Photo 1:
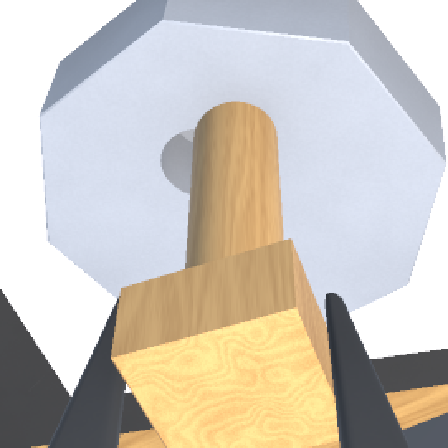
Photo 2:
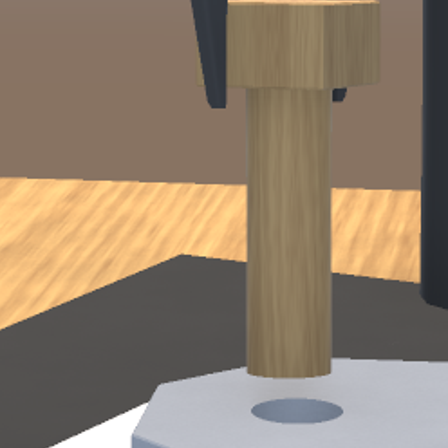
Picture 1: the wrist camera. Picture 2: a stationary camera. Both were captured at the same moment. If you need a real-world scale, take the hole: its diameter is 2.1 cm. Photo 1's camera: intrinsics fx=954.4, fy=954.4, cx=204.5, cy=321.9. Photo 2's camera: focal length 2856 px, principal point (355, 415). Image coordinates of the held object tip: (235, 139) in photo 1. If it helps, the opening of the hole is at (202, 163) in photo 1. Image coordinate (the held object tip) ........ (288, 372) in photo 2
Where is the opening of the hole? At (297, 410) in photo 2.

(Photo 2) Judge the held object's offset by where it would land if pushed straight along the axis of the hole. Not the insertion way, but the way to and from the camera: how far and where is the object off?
14.1 mm too far from the camera
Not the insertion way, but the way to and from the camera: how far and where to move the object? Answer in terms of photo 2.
14.1 mm closer to the camera
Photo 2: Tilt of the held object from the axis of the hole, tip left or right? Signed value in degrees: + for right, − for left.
0
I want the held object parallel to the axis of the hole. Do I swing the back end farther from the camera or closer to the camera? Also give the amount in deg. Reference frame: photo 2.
7 degrees closer
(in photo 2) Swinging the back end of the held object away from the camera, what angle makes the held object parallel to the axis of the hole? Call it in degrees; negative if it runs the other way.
-7
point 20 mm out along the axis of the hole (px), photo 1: (194, 216)
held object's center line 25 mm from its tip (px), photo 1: (235, 199)
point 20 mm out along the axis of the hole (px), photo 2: (298, 325)
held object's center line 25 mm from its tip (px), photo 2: (288, 264)
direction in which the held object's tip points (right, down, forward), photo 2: [0.00, 0.99, 0.17]
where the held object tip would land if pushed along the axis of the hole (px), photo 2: (288, 394)
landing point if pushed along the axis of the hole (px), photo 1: (237, 126)
